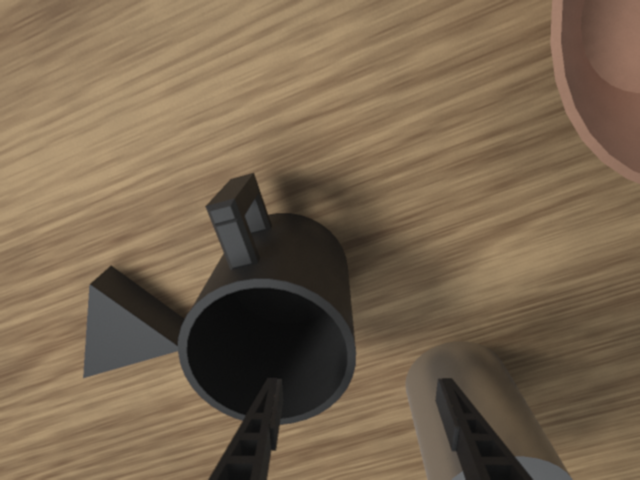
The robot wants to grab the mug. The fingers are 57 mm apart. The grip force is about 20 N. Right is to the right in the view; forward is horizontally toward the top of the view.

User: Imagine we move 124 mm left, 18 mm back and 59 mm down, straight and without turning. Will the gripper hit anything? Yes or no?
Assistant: Yes
